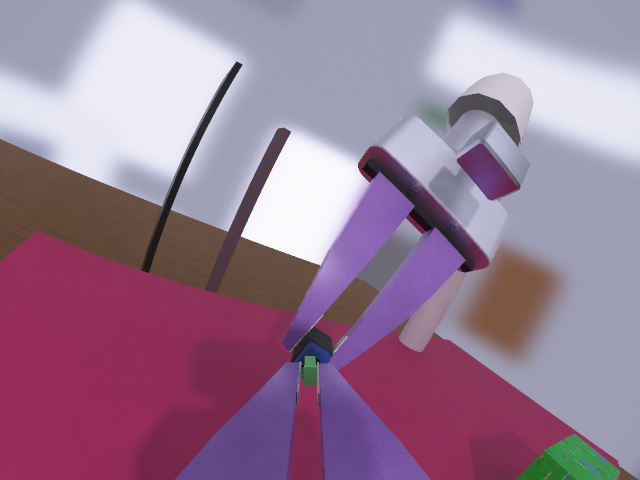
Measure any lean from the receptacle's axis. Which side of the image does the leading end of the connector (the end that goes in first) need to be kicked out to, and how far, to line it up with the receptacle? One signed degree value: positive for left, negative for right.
-3.1°
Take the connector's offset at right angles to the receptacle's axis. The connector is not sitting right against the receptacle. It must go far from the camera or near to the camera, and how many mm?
Far from the camera, by 1.2 mm.
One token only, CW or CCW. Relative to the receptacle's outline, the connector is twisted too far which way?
CCW
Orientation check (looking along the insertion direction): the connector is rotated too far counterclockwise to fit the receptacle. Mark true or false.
True
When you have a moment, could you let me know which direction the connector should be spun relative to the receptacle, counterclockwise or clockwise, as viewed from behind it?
Clockwise
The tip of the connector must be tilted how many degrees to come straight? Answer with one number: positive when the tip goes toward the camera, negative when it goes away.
+4.5°
